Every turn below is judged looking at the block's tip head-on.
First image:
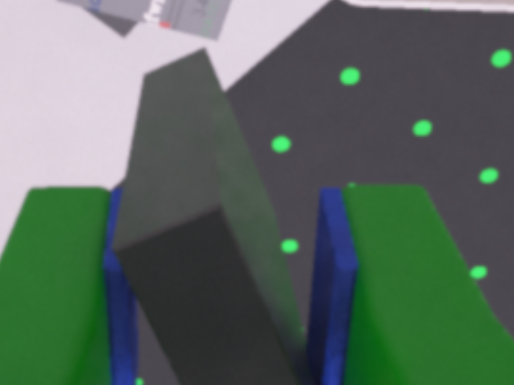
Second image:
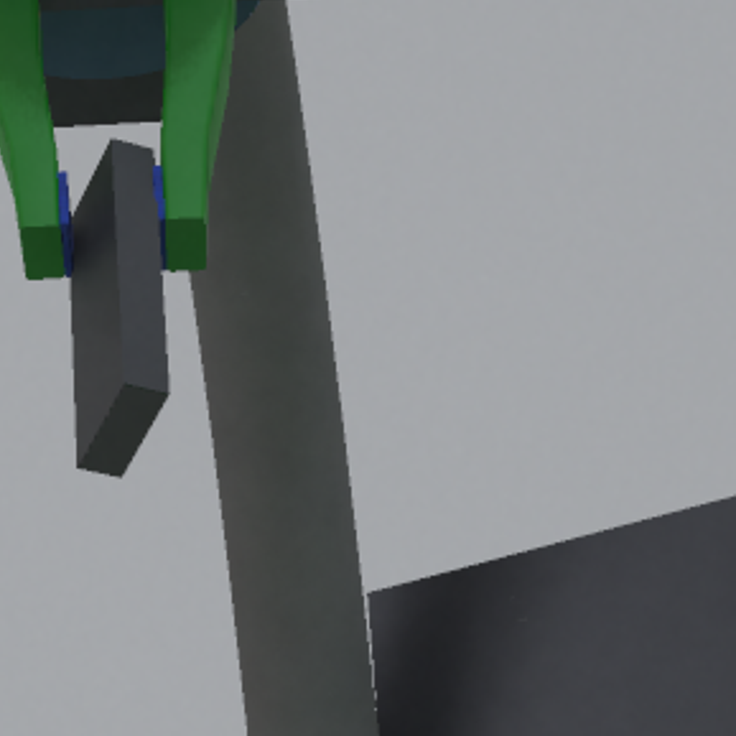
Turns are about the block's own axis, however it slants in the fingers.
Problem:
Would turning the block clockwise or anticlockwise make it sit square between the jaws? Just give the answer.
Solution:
anticlockwise
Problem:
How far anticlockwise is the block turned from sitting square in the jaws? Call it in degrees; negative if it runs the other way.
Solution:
-23
